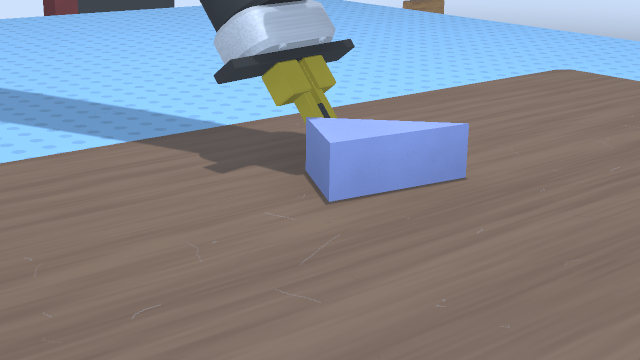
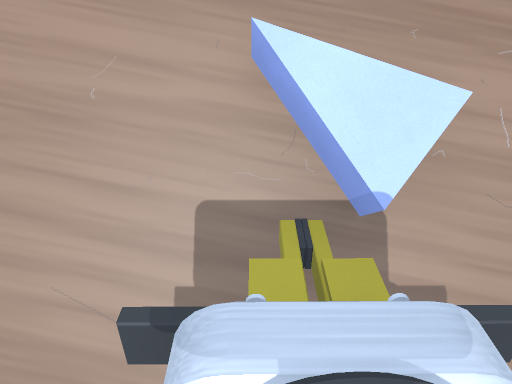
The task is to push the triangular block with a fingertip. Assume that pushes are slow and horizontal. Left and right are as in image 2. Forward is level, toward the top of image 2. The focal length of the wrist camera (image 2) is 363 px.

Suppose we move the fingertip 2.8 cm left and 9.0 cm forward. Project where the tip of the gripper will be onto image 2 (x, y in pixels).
(229, 9)

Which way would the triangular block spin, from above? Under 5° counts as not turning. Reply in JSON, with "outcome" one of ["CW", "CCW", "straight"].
{"outcome": "straight"}

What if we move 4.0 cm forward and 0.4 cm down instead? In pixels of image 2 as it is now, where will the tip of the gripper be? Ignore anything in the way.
(297, 130)

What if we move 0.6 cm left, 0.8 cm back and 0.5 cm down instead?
(283, 248)

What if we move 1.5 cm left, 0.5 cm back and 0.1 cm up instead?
(261, 241)

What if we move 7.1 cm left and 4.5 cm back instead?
(105, 355)
